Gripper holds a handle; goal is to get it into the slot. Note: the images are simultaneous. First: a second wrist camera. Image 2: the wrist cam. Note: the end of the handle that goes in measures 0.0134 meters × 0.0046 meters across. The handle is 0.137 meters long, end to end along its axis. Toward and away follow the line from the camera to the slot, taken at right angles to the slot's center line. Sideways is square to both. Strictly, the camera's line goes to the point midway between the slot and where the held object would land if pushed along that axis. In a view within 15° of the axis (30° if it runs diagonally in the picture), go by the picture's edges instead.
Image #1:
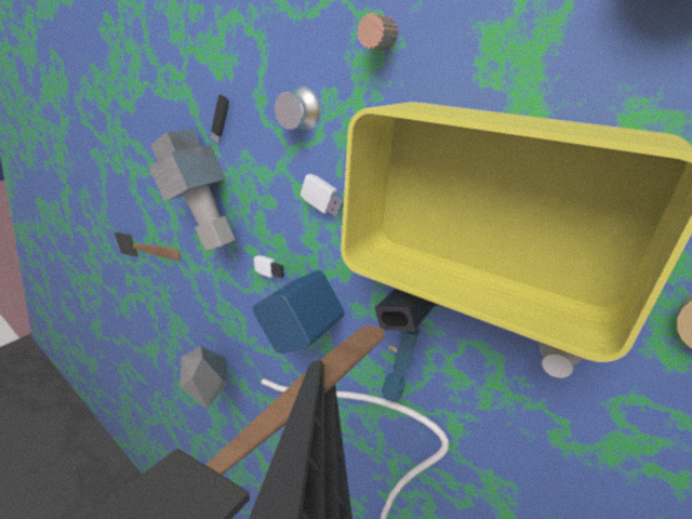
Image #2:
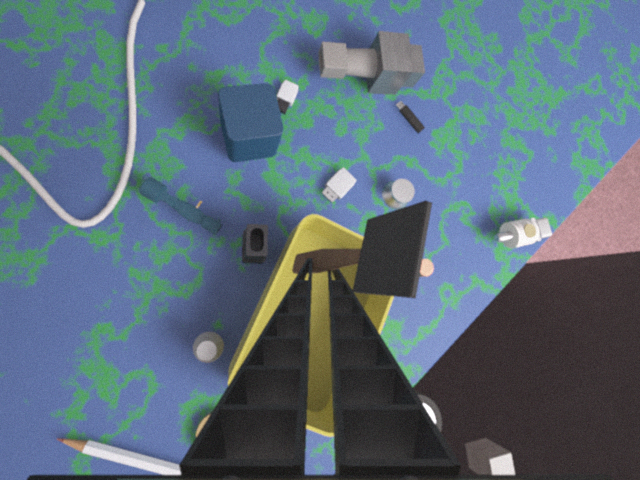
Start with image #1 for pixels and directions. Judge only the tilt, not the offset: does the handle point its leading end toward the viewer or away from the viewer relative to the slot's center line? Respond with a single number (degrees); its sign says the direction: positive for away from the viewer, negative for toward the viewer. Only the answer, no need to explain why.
+6

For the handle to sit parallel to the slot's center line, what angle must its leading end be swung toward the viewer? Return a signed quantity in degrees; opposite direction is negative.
+6

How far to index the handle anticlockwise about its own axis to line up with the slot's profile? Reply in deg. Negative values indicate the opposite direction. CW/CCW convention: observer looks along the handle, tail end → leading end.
+13

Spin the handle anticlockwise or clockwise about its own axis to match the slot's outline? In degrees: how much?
anticlockwise, 13°

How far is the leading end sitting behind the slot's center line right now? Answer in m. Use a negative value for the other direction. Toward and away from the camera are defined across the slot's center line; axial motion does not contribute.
-0.0318

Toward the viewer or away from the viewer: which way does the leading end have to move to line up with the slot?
away

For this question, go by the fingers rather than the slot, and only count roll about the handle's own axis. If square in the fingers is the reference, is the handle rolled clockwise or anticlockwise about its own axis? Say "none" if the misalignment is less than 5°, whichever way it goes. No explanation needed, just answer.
clockwise
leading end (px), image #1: (376, 329)
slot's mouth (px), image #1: (394, 318)
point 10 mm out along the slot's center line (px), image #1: (386, 326)
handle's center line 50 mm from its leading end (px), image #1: (314, 383)
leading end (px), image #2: (295, 263)
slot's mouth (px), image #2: (257, 239)
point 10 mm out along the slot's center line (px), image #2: (257, 238)
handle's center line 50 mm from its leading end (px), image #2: (321, 260)
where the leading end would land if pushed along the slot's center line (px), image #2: (284, 269)
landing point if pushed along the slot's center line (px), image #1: (418, 285)
